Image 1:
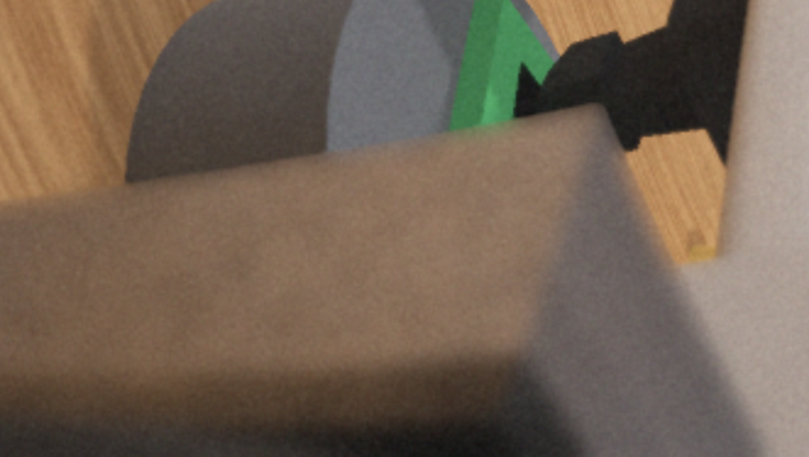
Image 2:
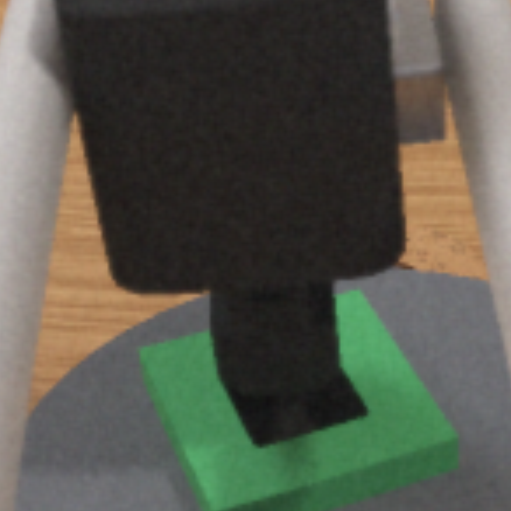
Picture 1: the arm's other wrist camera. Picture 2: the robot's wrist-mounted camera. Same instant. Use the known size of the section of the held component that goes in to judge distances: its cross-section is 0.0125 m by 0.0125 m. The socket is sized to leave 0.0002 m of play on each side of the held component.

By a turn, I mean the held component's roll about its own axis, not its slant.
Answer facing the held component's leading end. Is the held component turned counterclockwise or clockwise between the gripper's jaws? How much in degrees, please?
0°
